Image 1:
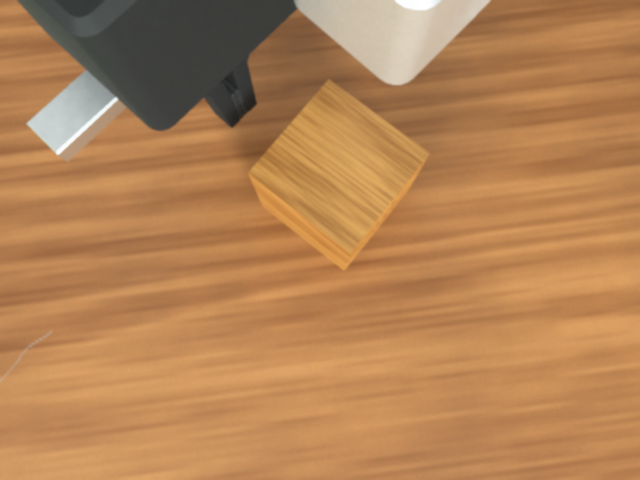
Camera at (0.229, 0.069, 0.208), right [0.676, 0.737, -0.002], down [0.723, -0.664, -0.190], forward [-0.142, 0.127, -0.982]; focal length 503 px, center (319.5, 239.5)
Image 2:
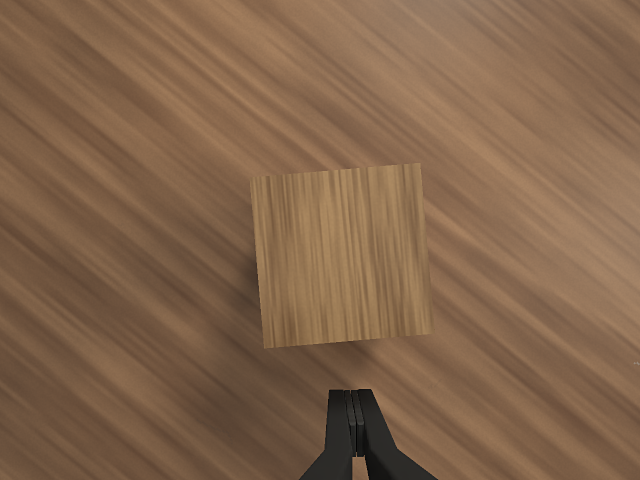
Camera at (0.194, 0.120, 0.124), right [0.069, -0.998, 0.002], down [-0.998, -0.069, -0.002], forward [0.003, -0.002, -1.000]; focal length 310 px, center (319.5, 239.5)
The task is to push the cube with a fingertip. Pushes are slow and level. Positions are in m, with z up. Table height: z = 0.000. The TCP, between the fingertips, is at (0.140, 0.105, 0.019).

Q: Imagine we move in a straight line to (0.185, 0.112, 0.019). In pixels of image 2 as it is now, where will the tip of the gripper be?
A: (338, 270)

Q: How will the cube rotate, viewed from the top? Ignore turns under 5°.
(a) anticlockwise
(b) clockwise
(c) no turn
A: c

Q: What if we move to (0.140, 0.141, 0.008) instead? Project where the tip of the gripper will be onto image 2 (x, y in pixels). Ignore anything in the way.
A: (252, 382)

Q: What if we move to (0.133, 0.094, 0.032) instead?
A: (392, 452)
